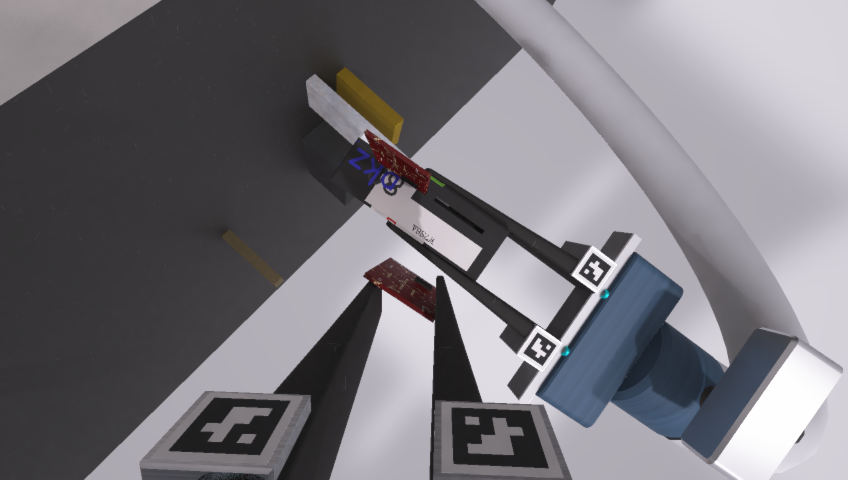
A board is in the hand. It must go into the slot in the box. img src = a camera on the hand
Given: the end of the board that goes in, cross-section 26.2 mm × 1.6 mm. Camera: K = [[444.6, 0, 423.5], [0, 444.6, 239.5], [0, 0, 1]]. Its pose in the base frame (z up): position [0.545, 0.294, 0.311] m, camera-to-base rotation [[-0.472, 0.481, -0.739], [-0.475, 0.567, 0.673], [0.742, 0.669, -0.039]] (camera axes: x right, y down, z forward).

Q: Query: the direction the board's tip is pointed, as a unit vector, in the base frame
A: [-0.78, 0.62, -0.02]
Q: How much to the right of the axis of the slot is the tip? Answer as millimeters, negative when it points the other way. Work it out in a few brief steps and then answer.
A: Tip at (414, 274), slot at (459, 215)
Gap along the axis ≈ 3.6 mm
Pushed straight in, it lands at (414, 274)
Its miss has a component of 45.0 px to the left
Scale that way ≈ 2.22 px/mm
Offset = 45.0 / 2.22 = 20.3 mm
Final answer: -20.3
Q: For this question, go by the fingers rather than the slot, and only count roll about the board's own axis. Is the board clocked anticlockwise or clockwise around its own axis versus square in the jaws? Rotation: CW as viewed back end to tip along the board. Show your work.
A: Across its tip, its midline runs from (389, 258) to (438, 291)
Square in the fingers, that would run from (384, 273) to (443, 276)
So it's rolled about 32° clockwise
Final answer: clockwise
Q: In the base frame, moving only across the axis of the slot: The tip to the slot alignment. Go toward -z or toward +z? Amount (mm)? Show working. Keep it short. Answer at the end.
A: Move to the right ≈ 20.3 mm, along [-0.49, -0.46, 0.74]
Move toward the bottom of the picture ≈ -26.4 mm, along [0.48, 0.57, 0.67]
z: 20.3 × 0.74 + -26.4 × 0.67 = -2.7 mm
Final answer: 2.7 mm -z
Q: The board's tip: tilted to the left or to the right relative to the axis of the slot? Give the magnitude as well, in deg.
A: 5 deg right
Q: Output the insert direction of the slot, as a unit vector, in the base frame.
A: [-0.73, 0.68, -0.06]
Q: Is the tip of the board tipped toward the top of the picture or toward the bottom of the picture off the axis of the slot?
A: up
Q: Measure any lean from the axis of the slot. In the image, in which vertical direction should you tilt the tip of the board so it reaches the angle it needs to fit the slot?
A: Down
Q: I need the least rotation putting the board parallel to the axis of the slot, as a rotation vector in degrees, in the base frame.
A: [-1, -2, -5]
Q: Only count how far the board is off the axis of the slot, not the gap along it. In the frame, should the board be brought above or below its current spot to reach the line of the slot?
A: Above
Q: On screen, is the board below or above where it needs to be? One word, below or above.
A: below
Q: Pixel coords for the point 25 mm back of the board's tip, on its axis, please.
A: (408, 282)
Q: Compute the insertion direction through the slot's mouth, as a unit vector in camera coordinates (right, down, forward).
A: [-0.02, -0.01, 1.00]
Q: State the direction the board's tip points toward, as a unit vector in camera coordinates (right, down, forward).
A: [0.06, -0.04, 1.00]
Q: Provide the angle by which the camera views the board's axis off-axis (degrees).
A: 8
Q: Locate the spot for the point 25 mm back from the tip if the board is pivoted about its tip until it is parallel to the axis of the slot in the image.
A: (414, 280)
